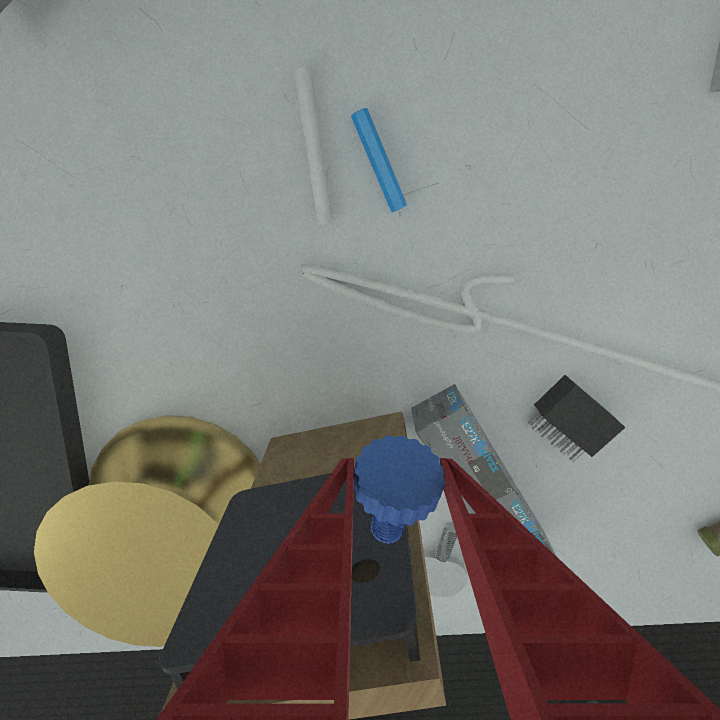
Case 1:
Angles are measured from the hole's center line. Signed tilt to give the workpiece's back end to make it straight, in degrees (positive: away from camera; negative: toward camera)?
+25°

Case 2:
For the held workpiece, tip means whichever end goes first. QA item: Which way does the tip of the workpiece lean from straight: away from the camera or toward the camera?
The tip leans 25° away from the camera.

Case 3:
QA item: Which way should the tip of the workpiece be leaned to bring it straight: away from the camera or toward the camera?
The tip should be leaned 25° toward the camera.

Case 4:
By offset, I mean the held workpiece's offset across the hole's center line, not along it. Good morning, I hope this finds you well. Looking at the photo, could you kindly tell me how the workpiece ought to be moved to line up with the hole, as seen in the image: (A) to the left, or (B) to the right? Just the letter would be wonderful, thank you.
A

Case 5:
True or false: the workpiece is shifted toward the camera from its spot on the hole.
True

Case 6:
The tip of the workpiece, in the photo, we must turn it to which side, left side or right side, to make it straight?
right

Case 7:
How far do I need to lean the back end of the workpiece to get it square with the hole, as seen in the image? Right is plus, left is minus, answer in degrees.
-14°
